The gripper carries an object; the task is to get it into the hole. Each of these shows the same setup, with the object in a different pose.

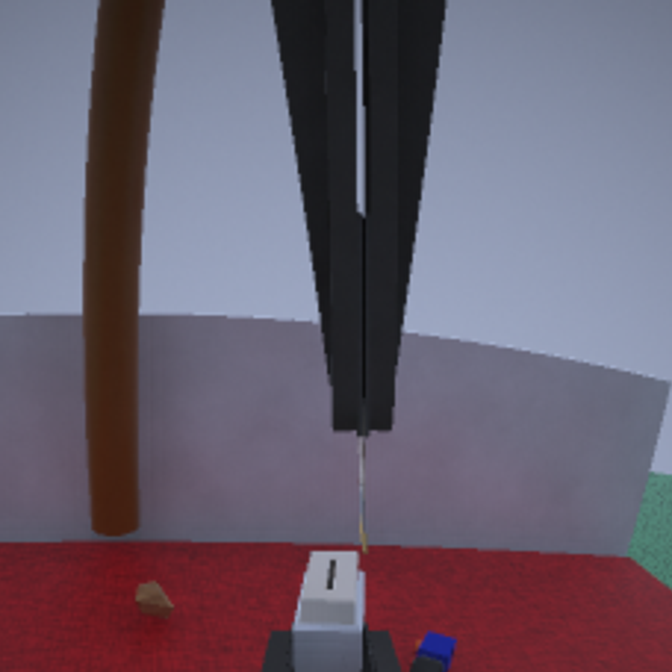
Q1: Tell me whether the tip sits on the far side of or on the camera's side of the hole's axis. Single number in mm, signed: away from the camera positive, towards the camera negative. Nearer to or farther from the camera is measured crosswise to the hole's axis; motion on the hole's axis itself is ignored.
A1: -5

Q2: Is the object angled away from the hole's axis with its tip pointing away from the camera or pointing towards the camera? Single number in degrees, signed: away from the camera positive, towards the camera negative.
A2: 0

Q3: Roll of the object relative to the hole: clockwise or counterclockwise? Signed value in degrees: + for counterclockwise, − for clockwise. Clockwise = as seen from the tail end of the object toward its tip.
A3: +4

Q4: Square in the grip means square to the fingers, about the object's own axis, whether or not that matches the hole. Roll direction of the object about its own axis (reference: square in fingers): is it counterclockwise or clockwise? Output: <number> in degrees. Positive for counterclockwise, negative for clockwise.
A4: 0
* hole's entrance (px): x=331, y=573
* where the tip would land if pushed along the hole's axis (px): x=362, y=584

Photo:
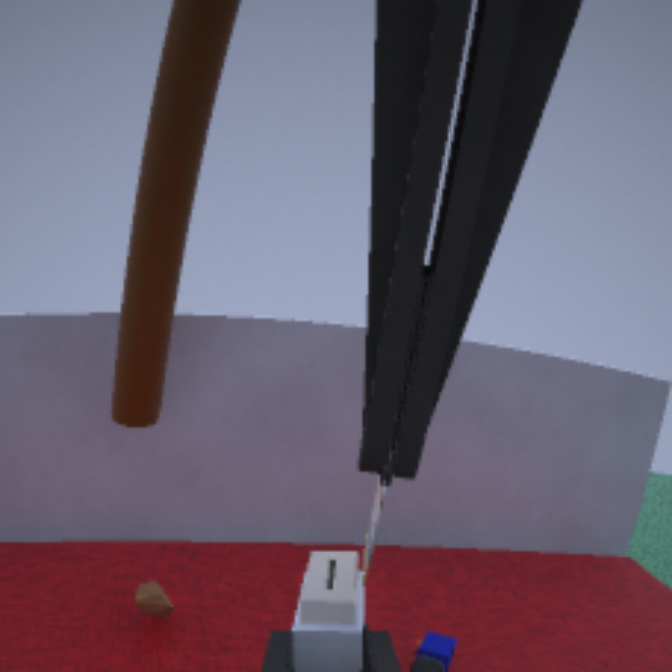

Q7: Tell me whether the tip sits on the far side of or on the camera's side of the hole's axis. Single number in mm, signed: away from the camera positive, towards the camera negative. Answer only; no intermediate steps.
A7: 0

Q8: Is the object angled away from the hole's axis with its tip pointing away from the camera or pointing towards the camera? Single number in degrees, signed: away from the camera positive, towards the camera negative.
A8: +9

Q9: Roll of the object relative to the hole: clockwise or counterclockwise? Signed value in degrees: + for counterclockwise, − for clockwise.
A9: 0

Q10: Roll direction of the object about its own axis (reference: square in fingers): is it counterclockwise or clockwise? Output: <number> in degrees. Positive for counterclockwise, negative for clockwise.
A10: 0
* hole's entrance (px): x=331, y=573
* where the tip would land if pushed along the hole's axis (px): x=364, y=574

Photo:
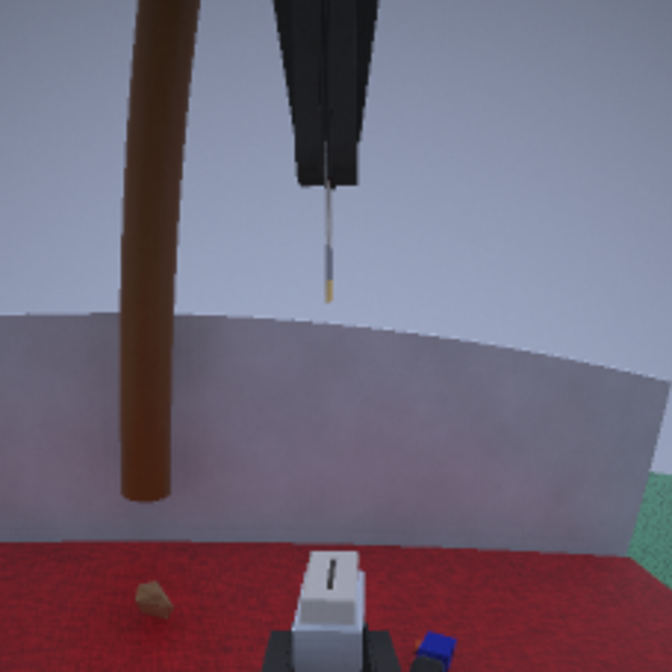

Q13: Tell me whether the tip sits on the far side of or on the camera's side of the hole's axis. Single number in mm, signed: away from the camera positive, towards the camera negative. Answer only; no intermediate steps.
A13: 0

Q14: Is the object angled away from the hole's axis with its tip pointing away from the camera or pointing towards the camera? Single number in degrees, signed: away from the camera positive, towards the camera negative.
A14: 0

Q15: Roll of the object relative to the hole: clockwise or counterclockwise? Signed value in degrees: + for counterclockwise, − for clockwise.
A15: 0

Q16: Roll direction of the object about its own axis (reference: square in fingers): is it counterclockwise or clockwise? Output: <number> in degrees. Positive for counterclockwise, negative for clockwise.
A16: 0
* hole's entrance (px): x=331, y=573
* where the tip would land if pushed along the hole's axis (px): x=331, y=572

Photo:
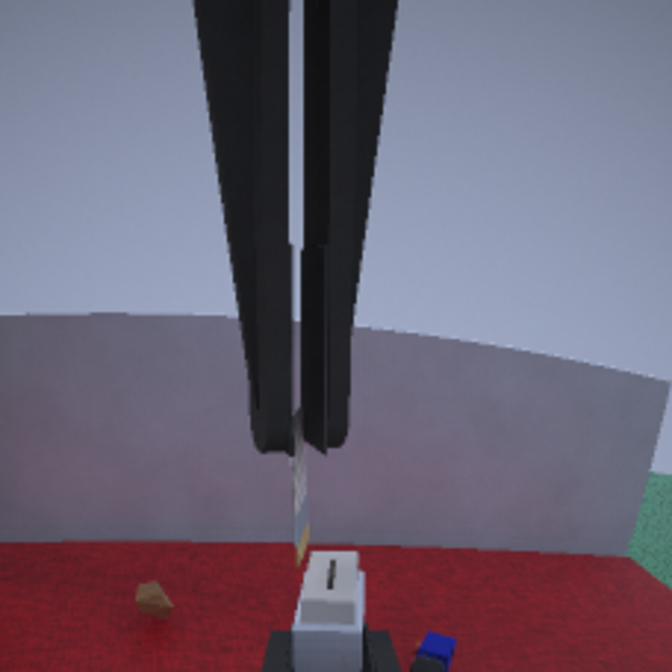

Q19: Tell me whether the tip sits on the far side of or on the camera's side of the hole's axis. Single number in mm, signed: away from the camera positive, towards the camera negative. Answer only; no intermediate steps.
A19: +1

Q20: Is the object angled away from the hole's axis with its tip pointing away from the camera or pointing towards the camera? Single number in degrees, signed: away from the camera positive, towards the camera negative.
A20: +1

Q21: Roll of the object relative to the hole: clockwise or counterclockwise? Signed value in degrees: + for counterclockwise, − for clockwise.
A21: -3

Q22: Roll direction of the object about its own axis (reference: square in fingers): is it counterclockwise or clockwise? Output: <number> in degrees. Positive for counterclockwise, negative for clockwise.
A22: -26
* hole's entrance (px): x=331, y=573
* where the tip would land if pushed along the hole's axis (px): x=303, y=572

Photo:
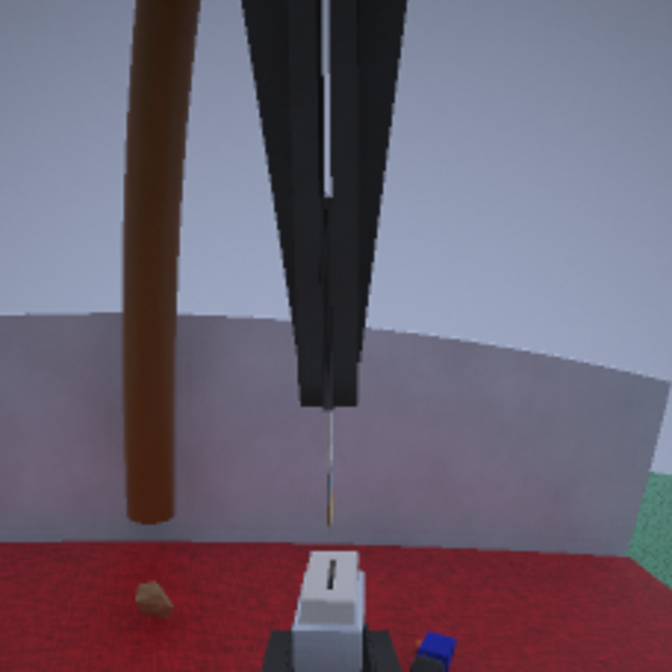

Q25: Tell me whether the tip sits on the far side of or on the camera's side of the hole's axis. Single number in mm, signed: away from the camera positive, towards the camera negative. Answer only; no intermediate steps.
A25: 0

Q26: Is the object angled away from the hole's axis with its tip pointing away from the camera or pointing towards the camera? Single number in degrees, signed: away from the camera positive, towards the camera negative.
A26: 0

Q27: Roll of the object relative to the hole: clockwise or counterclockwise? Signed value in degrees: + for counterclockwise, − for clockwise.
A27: 0

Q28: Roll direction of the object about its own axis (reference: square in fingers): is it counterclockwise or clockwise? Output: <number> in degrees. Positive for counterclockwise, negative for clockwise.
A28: 0
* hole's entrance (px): x=331, y=573
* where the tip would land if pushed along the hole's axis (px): x=331, y=573

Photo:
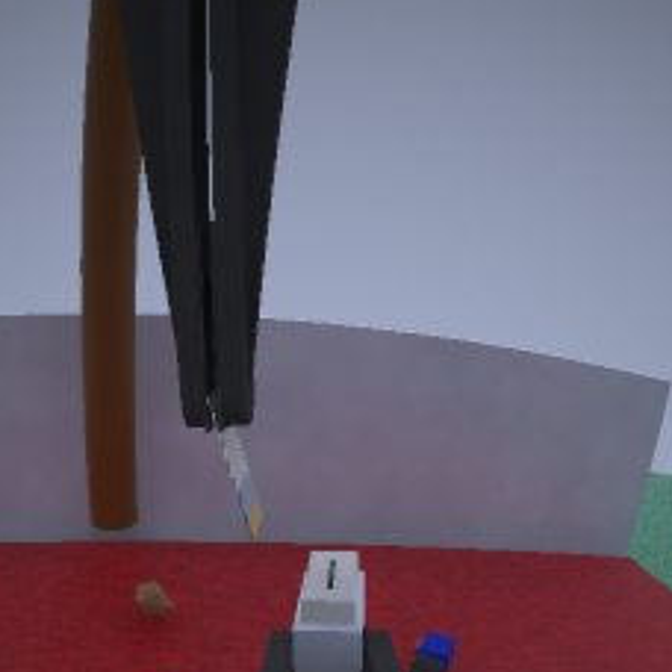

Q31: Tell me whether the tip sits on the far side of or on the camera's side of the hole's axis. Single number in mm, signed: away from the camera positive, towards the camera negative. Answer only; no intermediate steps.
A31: +1

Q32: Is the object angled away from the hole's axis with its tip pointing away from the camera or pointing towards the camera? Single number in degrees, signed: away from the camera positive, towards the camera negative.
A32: -2

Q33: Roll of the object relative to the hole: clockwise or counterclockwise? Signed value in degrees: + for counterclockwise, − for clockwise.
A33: +2

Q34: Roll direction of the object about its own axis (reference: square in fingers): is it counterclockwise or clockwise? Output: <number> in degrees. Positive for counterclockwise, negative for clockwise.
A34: 0
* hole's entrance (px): x=331, y=573
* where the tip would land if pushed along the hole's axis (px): x=260, y=573

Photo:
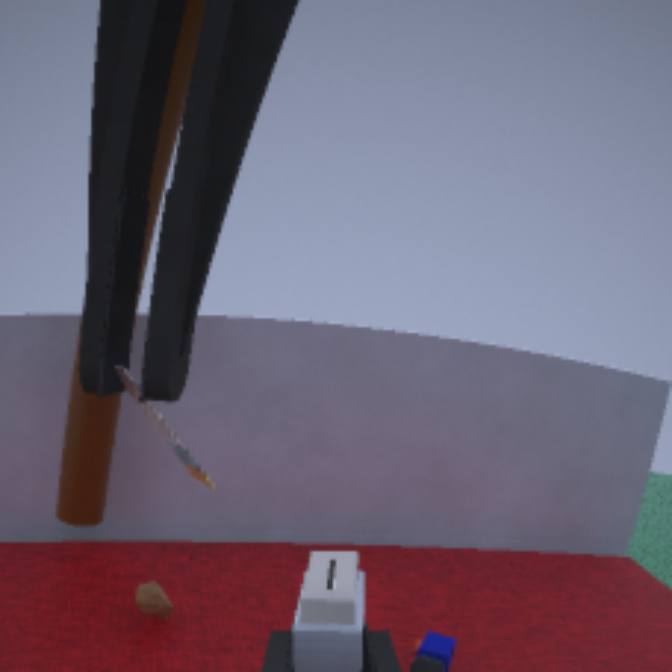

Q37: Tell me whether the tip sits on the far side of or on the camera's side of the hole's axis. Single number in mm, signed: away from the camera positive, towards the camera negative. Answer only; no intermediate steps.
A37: +3

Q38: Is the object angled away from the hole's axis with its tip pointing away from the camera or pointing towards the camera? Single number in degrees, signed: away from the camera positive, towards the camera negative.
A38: +9

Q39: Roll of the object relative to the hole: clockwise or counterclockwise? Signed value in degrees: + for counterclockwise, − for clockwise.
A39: +32
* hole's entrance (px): x=331, y=573
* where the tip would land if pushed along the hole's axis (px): x=211, y=572

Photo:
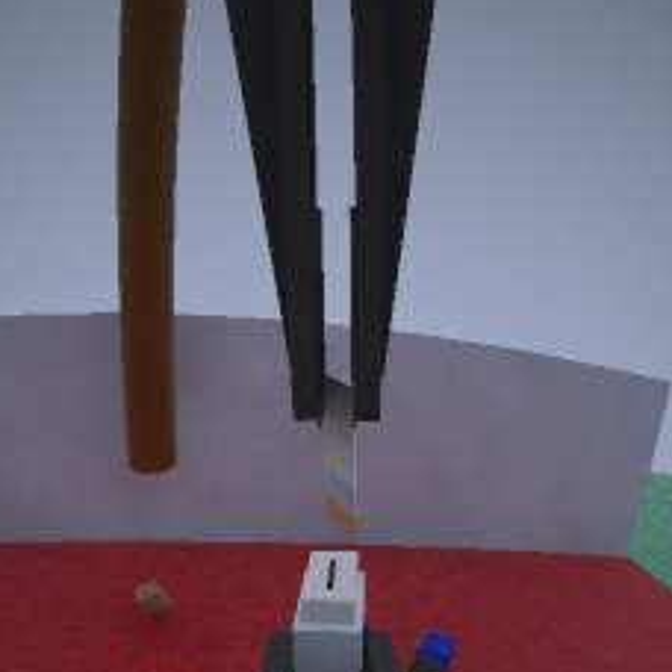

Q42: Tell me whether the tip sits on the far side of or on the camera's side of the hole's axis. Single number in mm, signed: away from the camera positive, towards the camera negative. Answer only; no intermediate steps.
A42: -1

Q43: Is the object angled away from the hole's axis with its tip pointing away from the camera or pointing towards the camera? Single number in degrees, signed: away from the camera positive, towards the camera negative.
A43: +6

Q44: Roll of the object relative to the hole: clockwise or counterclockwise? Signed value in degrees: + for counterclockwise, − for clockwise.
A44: +27

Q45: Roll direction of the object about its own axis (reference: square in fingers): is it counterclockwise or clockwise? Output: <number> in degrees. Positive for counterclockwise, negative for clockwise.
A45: +27
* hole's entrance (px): x=331, y=573
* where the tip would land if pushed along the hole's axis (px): x=340, y=575
